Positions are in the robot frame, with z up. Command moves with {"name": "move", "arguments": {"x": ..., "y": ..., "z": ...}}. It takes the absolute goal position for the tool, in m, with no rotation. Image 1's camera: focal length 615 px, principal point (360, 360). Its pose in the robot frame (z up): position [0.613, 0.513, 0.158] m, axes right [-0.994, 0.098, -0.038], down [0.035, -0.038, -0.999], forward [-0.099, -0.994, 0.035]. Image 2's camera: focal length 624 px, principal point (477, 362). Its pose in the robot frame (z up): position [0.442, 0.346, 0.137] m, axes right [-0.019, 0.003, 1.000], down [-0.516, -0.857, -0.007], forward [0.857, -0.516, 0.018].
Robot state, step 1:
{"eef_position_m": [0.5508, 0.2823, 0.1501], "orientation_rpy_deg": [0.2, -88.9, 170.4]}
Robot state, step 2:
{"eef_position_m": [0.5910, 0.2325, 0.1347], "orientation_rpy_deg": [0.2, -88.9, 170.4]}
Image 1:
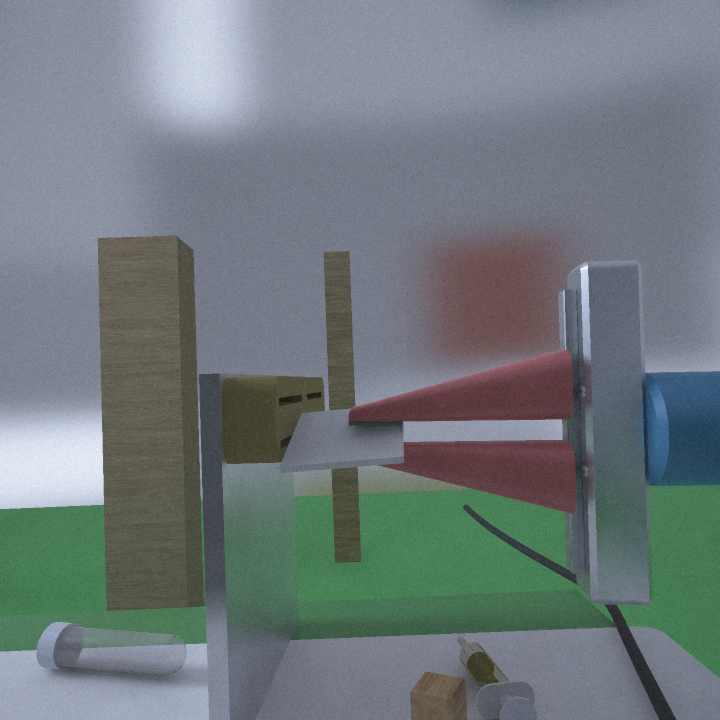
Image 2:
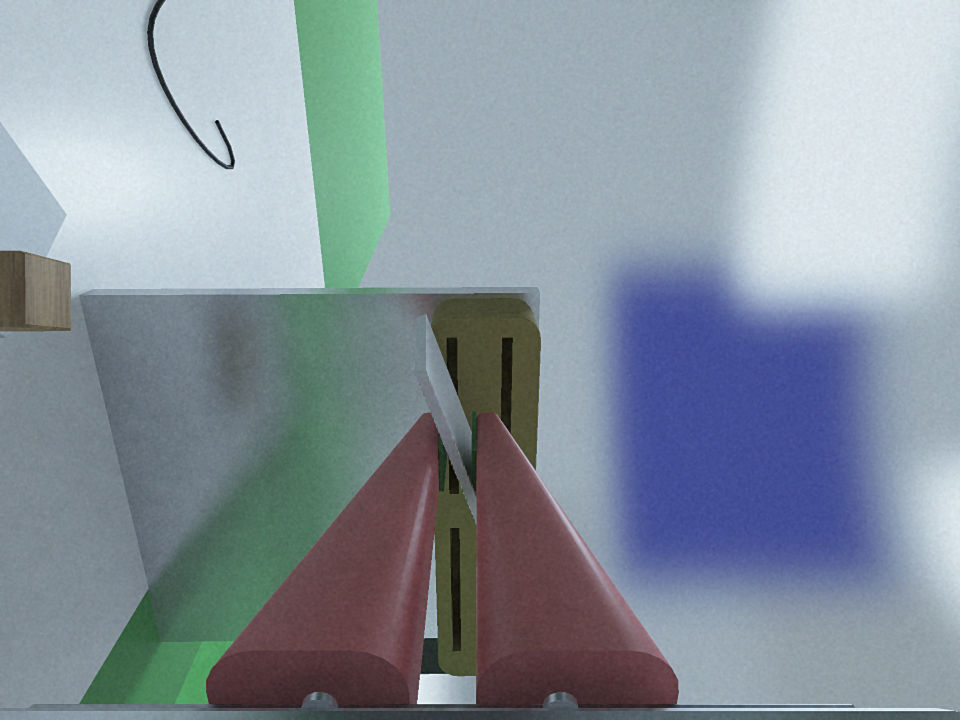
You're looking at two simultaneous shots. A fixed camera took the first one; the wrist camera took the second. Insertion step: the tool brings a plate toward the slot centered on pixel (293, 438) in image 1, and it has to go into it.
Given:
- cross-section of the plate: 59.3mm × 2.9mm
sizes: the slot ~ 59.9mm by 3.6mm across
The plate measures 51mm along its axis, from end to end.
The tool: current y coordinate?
0.2325 m

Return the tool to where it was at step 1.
{"name": "move", "arguments": {"x": 0.5508, "y": 0.2823, "z": 0.1501}}
